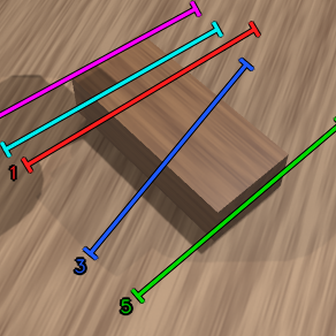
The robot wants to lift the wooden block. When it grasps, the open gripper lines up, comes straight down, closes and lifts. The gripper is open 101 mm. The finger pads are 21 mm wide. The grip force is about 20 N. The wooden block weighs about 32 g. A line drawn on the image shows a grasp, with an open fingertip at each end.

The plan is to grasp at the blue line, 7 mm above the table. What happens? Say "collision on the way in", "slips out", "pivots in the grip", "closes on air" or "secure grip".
secure grip
